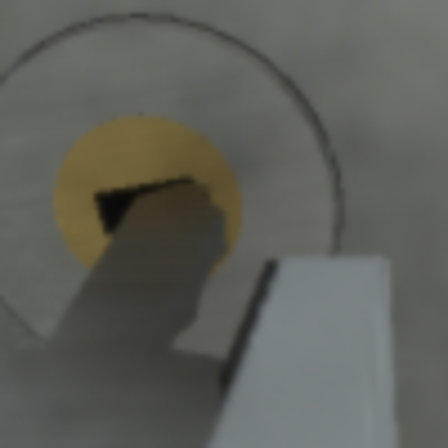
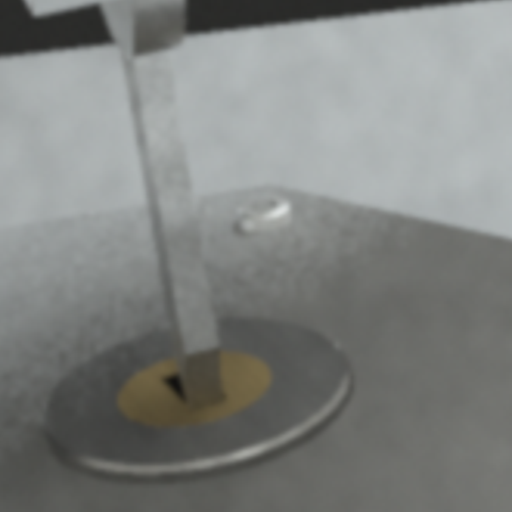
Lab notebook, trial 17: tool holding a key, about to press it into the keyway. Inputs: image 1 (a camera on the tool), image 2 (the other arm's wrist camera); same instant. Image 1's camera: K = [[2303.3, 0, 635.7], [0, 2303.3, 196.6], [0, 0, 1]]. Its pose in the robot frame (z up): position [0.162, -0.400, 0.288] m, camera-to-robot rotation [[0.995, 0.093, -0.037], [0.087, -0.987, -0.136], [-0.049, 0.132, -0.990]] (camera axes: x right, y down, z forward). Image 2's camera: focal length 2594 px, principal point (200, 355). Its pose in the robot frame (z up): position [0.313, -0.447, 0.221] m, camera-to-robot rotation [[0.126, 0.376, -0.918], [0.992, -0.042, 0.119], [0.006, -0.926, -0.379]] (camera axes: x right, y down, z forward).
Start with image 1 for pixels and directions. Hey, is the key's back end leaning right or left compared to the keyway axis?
Right
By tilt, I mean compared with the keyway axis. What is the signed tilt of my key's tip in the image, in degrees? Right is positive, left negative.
-2°
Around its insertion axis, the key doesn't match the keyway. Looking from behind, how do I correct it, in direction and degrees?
Counter-clockwise by 10°
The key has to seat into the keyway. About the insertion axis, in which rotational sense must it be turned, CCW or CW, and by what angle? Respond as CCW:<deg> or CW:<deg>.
CCW:10
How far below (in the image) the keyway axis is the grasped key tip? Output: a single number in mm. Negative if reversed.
-0.3
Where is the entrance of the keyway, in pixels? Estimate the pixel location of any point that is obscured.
(148, 205)
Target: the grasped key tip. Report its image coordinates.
(195, 202)
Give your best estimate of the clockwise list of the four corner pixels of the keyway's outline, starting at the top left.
(92, 192), (193, 175), (204, 219), (104, 235)
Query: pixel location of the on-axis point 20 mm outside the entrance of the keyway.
(73, 317)
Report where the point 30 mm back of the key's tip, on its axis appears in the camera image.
(102, 375)
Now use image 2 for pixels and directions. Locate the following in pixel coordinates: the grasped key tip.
(205, 401)
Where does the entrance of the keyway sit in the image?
(194, 388)
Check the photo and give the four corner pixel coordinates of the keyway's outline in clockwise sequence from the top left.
(161, 379), (196, 367), (228, 397), (192, 410)
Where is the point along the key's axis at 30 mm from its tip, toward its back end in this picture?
(144, 46)
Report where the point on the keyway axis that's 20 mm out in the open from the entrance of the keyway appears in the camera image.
(148, 158)
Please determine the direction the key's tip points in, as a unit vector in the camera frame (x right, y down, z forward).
[0.15, 0.87, 0.47]
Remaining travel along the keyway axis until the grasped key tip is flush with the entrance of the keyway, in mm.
0.2 mm
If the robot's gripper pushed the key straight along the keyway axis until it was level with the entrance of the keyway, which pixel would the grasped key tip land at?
(206, 404)
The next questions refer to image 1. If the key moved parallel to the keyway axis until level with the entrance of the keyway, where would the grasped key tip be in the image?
(196, 201)
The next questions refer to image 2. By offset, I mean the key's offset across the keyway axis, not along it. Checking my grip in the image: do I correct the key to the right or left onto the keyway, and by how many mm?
Left, 0.7 mm
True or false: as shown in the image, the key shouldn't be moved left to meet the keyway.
False
